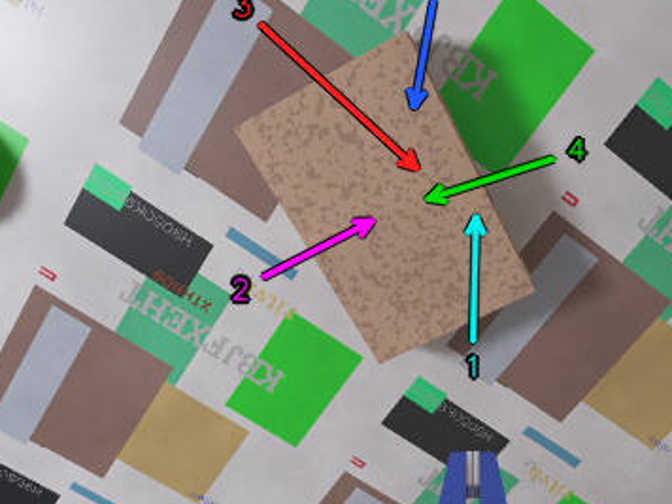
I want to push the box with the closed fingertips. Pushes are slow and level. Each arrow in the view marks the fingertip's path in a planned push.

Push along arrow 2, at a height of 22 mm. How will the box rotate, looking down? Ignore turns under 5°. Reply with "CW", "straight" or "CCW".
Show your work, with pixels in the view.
The push goes from (264, 276) to (371, 221).
In the view, it goes mostly right.
The center of mass is at (395, 207).
The push's line passes through the center of mass.
Pushing right, through the center of mass, slides it with almost no turn.
Answer: straight
